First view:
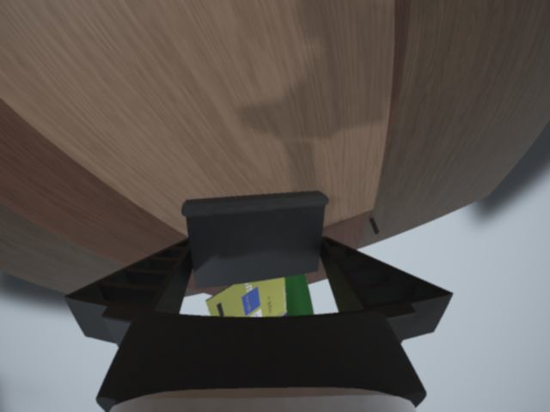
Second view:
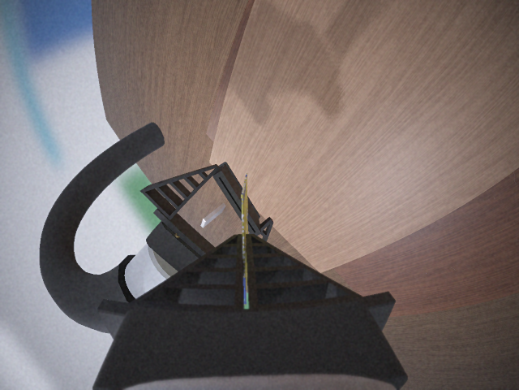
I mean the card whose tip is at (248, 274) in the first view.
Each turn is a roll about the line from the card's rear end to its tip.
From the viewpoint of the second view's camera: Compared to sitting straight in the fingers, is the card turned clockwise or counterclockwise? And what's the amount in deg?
0 degrees
